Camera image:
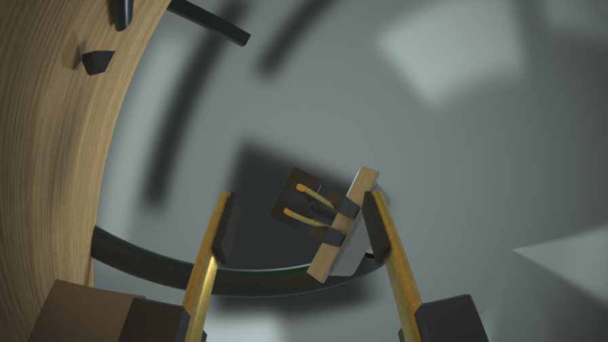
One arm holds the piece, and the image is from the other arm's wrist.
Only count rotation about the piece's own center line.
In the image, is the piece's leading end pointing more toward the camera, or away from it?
Toward
